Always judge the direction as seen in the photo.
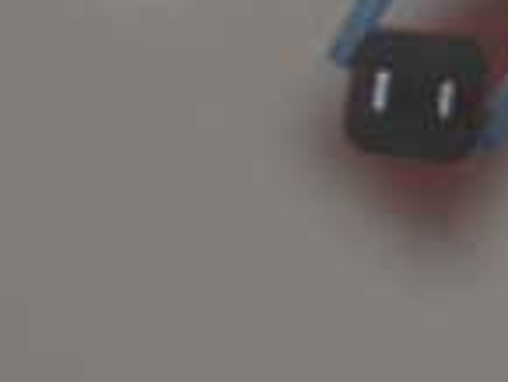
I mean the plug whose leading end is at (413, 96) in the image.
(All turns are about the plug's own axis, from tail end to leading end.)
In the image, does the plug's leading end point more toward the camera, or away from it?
toward
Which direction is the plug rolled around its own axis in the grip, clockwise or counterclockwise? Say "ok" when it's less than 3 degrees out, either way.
counterclockwise
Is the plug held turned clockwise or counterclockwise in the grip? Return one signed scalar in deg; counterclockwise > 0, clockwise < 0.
+24
